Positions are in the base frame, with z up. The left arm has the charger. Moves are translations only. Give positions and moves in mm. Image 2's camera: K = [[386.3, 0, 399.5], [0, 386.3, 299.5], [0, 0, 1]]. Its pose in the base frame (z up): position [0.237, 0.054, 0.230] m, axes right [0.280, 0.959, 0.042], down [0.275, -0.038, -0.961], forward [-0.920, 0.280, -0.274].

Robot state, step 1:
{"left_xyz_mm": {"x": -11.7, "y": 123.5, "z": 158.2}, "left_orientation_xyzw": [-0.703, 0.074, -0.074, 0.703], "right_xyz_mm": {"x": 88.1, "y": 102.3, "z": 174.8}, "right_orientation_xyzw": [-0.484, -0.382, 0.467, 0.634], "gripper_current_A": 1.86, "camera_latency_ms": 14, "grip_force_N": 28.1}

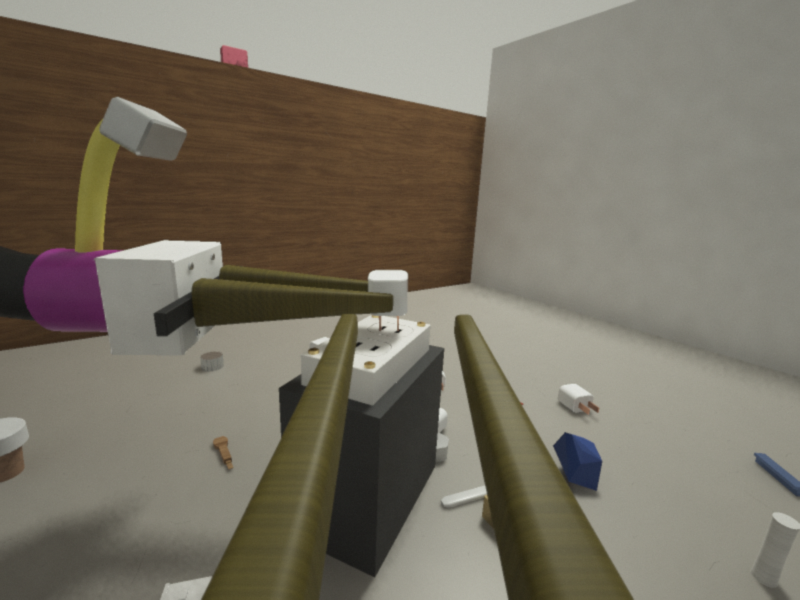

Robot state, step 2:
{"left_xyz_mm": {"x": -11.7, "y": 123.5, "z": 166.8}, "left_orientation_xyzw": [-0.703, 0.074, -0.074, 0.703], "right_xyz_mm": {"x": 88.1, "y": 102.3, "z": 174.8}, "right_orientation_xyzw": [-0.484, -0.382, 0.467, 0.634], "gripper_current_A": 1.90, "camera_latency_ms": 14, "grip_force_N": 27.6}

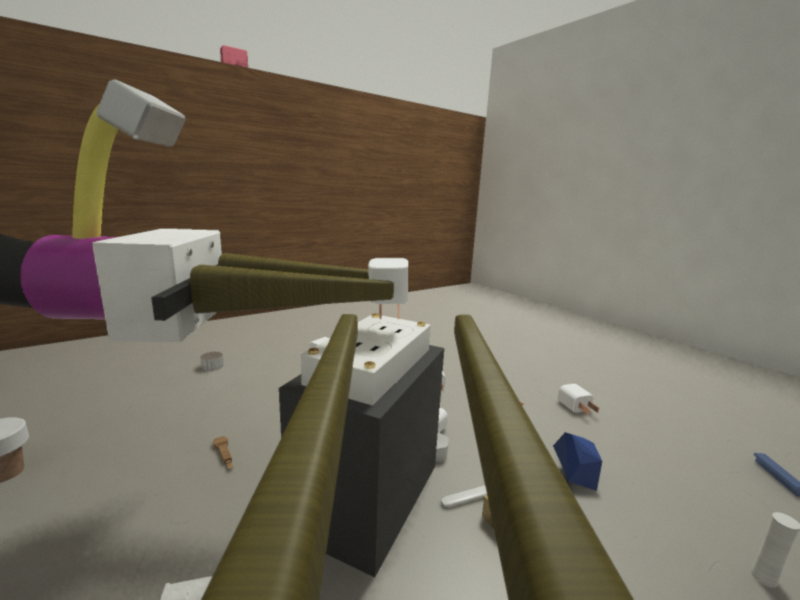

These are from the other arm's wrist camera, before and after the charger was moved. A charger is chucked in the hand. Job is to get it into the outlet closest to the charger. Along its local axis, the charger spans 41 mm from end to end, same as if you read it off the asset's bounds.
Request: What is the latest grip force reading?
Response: 27.6 N
